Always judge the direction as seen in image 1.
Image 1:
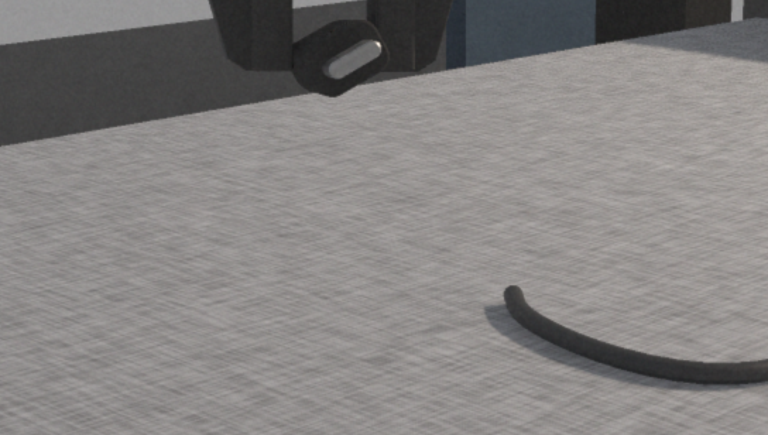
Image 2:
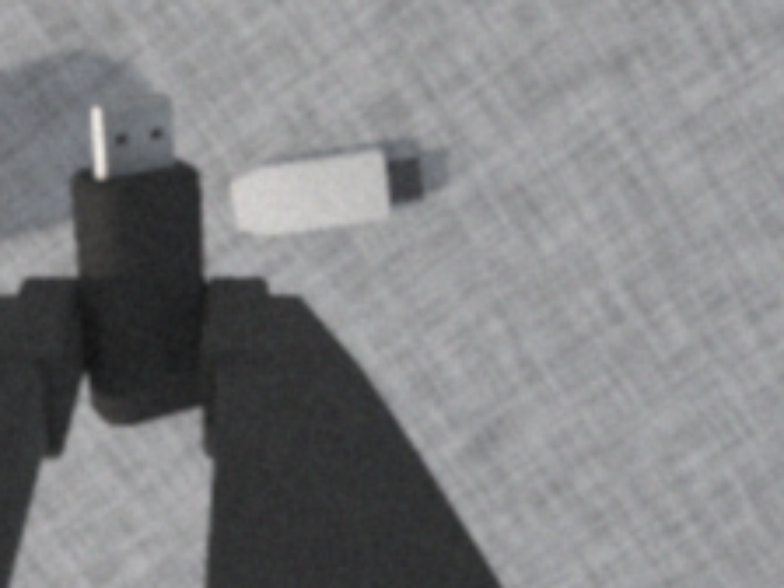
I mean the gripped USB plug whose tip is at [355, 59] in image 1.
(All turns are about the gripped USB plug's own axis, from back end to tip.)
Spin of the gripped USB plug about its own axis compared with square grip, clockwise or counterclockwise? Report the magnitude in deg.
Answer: Counterclockwise, 30°
